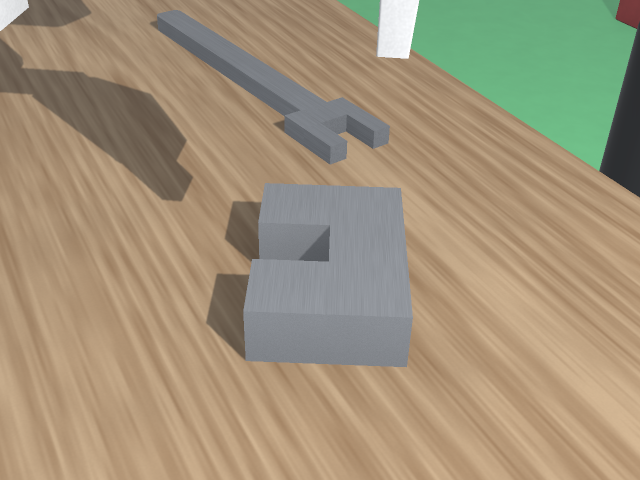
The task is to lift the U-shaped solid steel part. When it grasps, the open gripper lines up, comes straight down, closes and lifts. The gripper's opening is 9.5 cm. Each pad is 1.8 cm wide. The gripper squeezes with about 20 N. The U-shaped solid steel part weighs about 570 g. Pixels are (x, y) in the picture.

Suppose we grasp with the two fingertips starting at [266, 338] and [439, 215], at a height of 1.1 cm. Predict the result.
A finger hits the U-shaped solid steel part on the way in.
